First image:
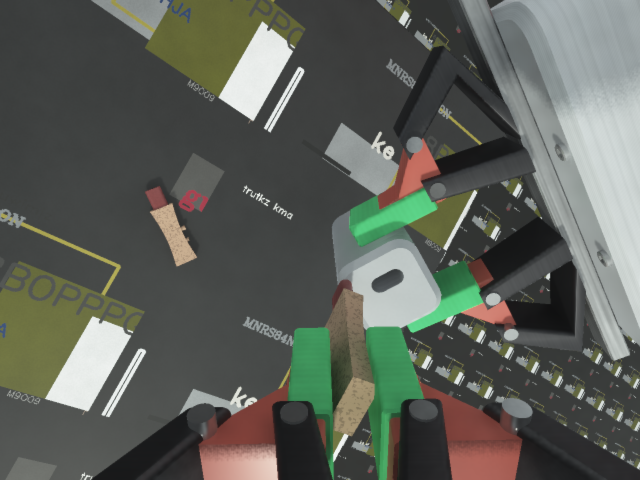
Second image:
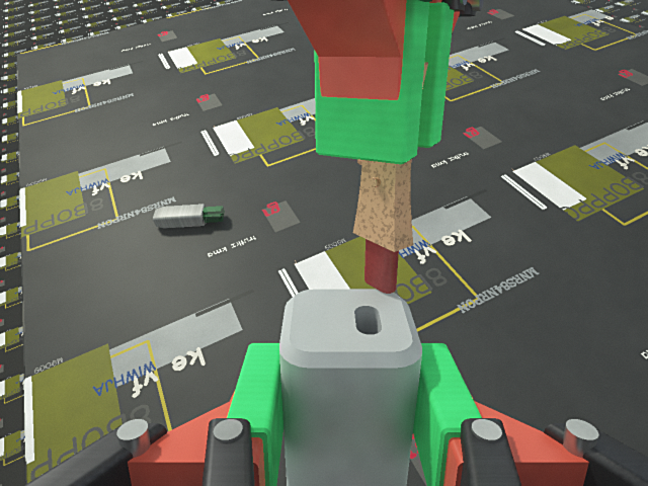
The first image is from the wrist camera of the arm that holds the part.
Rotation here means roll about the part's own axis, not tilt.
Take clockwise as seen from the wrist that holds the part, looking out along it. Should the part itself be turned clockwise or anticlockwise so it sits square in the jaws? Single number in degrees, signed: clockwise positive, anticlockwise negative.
-24

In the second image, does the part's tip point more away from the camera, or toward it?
Away

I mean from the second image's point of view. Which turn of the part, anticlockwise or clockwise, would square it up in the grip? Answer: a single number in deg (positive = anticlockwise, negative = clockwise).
24

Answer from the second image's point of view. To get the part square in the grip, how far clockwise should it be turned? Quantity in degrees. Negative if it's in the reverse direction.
-24

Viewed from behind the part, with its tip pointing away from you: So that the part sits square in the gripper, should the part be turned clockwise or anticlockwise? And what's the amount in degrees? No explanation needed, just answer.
Anticlockwise, 24°
